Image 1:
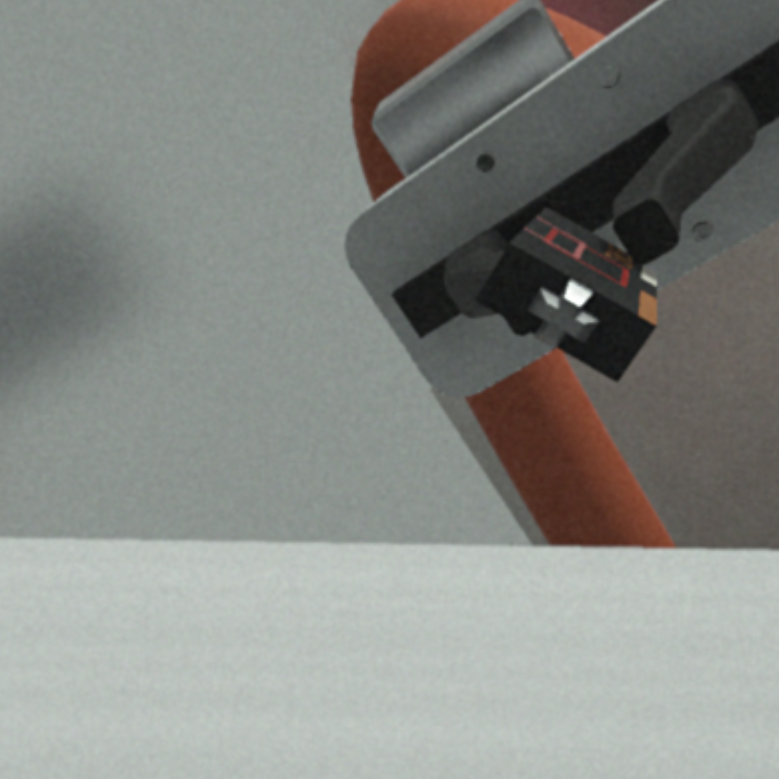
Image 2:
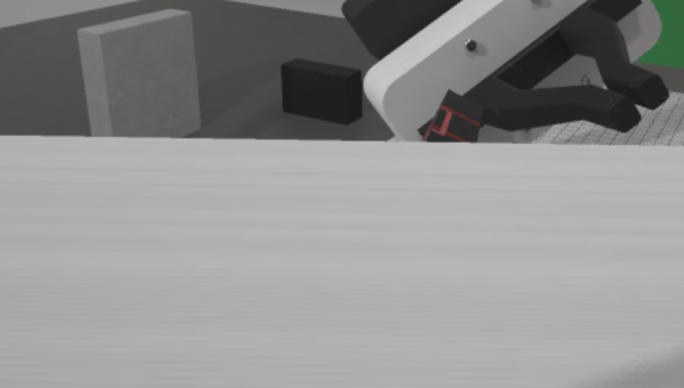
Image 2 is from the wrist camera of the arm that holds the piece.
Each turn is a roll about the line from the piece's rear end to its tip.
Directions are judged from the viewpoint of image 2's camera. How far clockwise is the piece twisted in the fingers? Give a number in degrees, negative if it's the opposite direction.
28

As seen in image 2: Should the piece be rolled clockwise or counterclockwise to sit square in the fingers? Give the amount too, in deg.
28° counterclockwise
